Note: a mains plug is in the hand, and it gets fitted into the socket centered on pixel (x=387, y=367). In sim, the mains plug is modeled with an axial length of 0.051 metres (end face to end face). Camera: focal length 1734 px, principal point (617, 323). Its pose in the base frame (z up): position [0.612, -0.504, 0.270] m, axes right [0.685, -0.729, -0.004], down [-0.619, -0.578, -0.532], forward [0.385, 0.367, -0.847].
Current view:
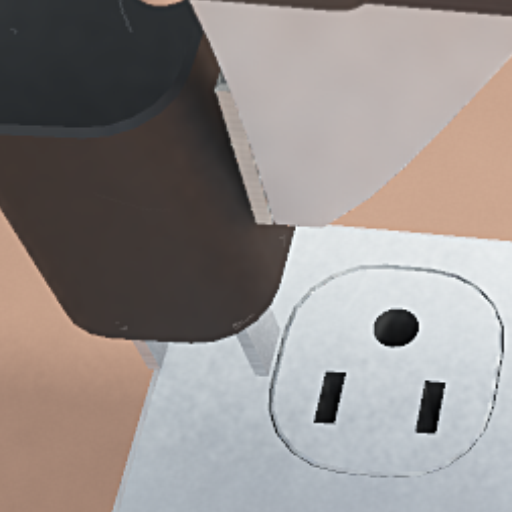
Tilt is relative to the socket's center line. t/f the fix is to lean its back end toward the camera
true
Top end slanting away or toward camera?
away
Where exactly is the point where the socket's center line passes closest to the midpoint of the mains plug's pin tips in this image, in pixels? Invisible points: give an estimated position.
(370, 290)
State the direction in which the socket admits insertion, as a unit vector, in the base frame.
[0.00, 0.00, -1.00]
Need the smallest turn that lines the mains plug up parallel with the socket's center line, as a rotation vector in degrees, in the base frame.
[4, 2, 0]
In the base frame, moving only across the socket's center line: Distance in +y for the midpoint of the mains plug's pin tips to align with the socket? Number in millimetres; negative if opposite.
-10
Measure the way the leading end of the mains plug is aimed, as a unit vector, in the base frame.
[0.04, -0.06, -1.00]
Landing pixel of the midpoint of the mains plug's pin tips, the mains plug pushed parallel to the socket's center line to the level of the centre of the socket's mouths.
(253, 389)
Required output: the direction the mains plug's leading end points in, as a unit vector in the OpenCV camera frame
[0.08, 0.54, 0.84]
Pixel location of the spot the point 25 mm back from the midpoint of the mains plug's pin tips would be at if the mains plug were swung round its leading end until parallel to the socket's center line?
(179, 184)
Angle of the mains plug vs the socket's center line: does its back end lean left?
yes
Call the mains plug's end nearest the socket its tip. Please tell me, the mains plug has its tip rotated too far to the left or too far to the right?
Too far to the right.
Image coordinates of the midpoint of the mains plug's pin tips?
(226, 313)
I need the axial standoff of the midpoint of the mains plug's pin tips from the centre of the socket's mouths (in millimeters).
18
